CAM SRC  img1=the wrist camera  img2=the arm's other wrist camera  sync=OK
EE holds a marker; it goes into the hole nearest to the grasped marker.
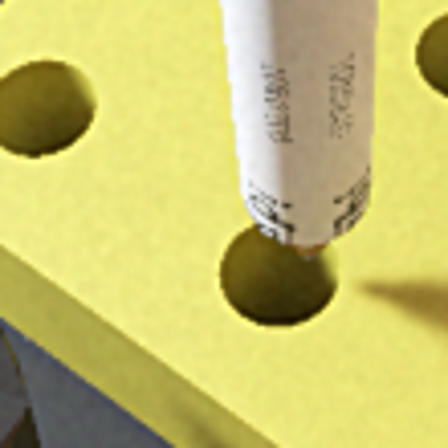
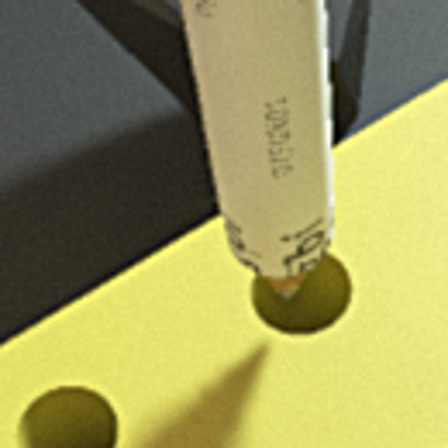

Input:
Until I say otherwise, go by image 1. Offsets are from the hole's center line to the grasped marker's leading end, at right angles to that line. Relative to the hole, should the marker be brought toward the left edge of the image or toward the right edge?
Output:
It should be brought toward the left edge.
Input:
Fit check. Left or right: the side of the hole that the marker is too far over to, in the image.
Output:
Right
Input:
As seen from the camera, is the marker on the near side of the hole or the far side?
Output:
near
